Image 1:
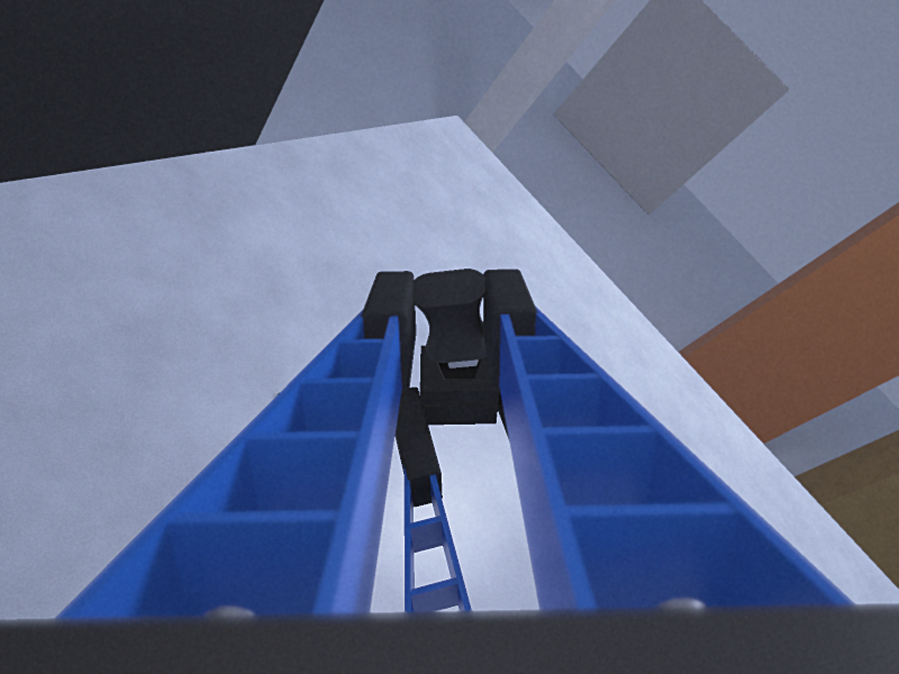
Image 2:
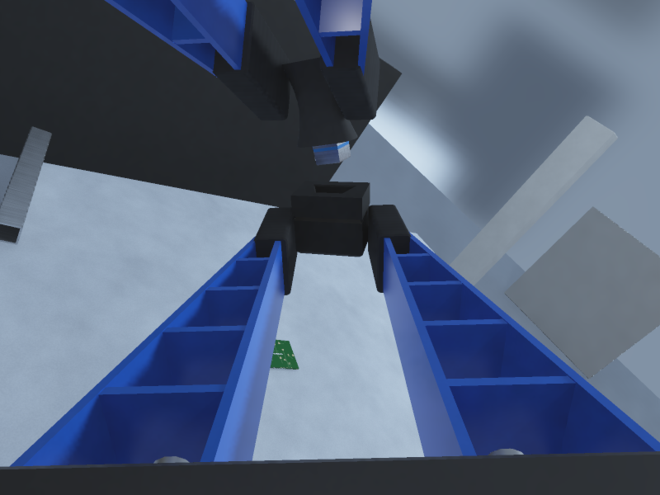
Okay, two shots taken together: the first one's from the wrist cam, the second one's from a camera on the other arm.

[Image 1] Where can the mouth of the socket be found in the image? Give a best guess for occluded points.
(459, 367)
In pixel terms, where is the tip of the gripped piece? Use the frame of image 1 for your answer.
(462, 357)
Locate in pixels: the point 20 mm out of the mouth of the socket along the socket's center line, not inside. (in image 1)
(459, 330)
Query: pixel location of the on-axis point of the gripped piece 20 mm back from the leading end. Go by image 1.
(454, 319)
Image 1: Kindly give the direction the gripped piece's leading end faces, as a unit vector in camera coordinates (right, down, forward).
[0.14, 0.59, 0.79]
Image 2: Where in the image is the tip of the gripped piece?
(330, 161)
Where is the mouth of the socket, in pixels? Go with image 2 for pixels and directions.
(331, 188)
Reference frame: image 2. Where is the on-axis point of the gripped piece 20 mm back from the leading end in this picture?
(320, 103)
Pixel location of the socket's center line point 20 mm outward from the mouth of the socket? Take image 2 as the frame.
(329, 135)
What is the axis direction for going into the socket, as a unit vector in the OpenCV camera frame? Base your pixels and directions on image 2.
[0.04, 0.91, 0.42]
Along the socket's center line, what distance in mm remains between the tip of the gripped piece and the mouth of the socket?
11.5 mm
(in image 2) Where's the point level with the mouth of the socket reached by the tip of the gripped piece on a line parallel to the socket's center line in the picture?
(331, 192)
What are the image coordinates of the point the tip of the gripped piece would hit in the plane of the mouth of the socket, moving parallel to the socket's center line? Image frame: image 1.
(462, 377)
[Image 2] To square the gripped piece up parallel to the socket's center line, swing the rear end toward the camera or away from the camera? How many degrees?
1° toward
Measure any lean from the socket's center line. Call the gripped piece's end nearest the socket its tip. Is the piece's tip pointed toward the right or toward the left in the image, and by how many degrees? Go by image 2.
Toward the right, 8°
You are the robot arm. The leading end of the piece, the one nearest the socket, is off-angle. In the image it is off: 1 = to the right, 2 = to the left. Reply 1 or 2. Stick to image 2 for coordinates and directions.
1
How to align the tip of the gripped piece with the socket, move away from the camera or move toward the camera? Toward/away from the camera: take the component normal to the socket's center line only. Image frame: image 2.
Away
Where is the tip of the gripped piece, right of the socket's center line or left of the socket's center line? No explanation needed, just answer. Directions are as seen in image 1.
Right
